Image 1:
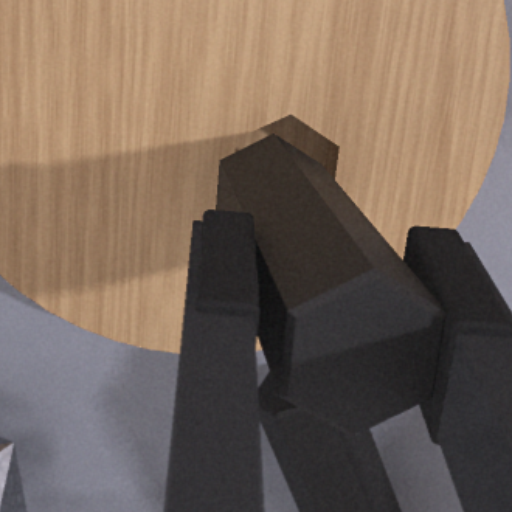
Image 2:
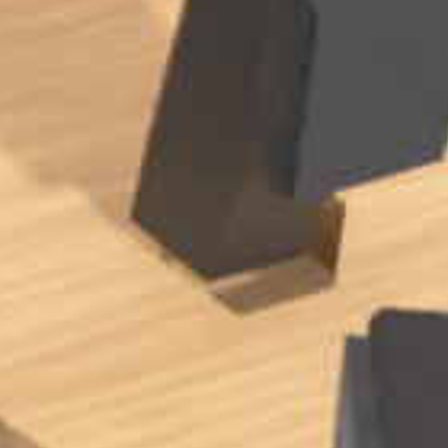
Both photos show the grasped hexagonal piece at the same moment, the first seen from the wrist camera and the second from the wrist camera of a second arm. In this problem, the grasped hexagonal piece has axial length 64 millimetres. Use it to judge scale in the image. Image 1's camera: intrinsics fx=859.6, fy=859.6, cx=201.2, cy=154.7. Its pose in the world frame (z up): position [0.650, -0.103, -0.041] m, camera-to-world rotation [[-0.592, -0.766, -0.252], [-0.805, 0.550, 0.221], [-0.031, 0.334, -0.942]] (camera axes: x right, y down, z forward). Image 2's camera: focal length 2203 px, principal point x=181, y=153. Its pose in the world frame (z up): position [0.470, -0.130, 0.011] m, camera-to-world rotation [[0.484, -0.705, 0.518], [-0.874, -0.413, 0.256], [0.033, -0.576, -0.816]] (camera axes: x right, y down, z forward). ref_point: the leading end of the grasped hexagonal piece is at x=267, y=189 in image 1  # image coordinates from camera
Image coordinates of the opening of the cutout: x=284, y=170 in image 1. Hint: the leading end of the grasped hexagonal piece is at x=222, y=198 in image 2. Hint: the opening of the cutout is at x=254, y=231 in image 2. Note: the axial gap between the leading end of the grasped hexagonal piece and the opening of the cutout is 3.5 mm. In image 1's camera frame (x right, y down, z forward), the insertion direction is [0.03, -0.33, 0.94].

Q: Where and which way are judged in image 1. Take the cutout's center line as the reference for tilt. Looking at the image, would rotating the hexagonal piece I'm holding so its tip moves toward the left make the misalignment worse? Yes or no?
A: Yes

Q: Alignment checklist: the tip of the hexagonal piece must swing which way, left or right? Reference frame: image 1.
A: right

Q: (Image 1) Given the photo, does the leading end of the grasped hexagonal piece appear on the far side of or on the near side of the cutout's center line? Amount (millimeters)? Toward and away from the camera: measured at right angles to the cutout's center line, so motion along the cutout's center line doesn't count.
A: 2.0 mm to the far side

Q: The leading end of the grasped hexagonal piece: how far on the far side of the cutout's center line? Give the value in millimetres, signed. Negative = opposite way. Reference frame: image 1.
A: +2.0

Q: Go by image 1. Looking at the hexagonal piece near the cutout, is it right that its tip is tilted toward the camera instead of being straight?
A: No

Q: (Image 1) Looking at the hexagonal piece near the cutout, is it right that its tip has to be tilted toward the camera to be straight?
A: Yes

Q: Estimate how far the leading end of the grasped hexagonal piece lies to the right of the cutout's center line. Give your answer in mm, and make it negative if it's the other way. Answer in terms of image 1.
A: -3.8

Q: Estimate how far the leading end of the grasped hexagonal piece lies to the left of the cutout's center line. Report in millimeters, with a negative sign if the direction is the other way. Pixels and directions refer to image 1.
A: +3.8
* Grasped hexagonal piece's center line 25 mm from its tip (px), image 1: x=295, y=237
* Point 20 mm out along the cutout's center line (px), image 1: x=291, y=211
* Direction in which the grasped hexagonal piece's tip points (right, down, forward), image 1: [-0.11, -0.27, 0.96]
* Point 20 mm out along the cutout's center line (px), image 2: x=265, y=127
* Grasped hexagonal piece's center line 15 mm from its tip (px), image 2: x=245, y=132
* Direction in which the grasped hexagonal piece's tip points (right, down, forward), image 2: [-0.15, 0.49, 0.86]
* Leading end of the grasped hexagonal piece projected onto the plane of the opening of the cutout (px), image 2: x=220, y=215
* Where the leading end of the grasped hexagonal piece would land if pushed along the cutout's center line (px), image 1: x=266, y=182

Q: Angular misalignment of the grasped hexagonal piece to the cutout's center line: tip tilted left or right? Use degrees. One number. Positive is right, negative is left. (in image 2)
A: -7

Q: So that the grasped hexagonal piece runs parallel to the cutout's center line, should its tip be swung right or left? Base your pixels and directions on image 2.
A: Right
